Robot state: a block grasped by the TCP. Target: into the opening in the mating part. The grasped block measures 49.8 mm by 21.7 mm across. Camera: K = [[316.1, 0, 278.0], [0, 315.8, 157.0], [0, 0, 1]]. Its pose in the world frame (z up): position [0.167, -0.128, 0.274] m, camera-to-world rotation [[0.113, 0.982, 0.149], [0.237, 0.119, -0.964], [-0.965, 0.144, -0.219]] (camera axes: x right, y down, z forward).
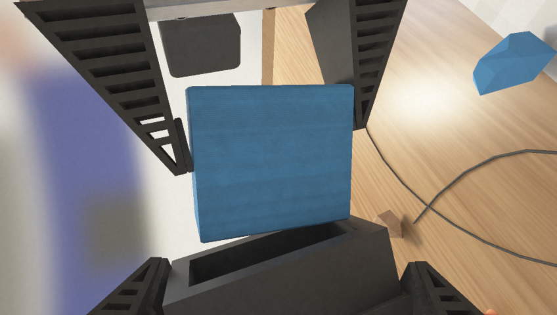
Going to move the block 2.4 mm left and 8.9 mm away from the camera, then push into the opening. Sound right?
No. That move goes the wrong way. Swing the block's rear end 12 degrees left and 10 degrees away from the camera, pivoting on its leading end. Roll it 2 degrees clockwise, as seen from its rear end. Move the block 2.4 mm left and 8.9 mm towards the camera. Then push it straight in.
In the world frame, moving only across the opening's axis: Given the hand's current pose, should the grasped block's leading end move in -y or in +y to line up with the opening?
+y
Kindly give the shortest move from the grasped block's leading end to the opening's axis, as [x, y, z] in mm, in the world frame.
[-0.7, 8.5, 3.6]
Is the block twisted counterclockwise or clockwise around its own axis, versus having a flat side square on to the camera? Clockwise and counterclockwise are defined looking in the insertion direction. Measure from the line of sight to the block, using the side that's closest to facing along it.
counterclockwise
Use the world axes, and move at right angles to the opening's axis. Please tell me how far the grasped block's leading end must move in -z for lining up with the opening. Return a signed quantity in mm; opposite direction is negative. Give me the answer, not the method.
-3.6
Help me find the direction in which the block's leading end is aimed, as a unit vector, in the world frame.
[0.99, -0.08, 0.08]
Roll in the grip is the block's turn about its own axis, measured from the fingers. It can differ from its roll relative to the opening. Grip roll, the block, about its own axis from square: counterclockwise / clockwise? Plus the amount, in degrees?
1 degree clockwise
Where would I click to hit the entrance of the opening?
(269, 245)
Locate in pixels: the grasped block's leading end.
(270, 219)
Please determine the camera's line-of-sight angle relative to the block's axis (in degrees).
67
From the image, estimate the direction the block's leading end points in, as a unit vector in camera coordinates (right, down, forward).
[0.02, 0.98, 0.21]
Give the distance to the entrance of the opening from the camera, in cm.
10.5 cm
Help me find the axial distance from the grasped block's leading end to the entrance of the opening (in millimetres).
6.0
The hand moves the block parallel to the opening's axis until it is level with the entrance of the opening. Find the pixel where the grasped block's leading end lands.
(274, 235)
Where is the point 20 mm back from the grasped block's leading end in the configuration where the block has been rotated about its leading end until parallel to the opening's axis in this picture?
(257, 163)
